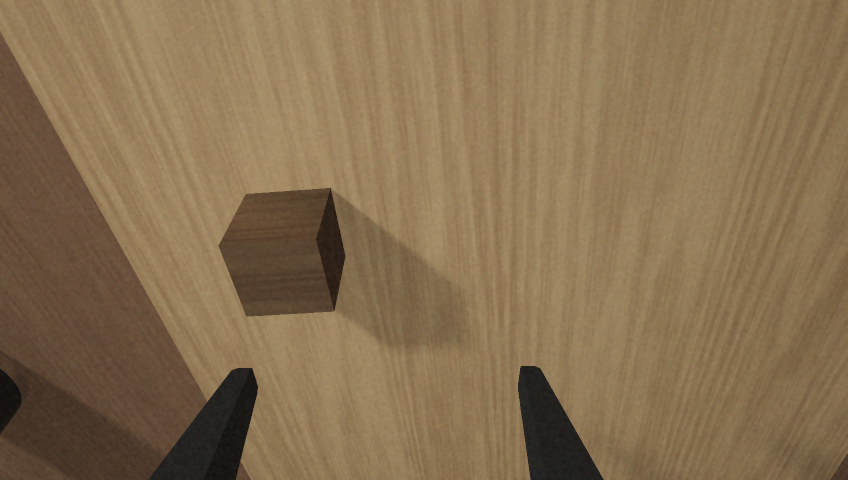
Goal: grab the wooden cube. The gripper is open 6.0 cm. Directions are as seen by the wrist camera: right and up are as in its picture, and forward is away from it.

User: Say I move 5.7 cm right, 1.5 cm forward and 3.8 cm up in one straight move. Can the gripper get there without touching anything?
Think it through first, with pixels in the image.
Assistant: Path of the gripper's tip: [386, 376] to [612, 211]
Height above the table: 6.8 cm to 3.3 cm
Nothing is in the way.
Answer: Yes

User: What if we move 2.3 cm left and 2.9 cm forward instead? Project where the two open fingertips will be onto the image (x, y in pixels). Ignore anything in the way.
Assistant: [208, 350] and [420, 349]
